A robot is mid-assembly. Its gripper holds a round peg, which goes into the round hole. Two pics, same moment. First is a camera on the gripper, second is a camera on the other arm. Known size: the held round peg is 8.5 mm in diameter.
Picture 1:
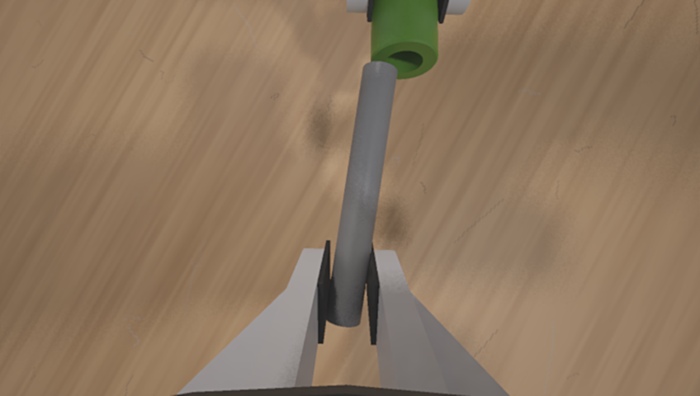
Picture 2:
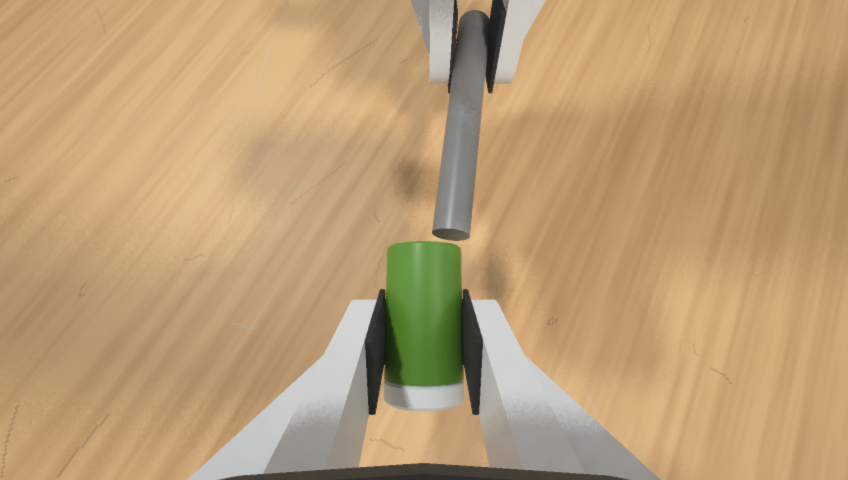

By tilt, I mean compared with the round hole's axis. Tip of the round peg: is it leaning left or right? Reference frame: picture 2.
Left.

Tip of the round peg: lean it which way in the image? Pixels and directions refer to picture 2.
Right

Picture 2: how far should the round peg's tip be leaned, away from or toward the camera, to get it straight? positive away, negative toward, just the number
+6°

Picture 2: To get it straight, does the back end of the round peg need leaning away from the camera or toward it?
Toward the camera

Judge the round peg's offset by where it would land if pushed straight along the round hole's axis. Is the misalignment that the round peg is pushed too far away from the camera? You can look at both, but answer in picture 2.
No

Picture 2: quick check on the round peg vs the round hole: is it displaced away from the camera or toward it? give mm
toward the camera, 1 mm

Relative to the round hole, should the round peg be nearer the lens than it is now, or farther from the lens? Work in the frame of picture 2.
Farther

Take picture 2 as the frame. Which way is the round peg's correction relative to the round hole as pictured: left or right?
Left

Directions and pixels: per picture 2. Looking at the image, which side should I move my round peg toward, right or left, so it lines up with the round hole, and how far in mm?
Left, 6 mm

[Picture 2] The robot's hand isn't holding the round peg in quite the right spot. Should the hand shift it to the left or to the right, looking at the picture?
It should shift it to the left.
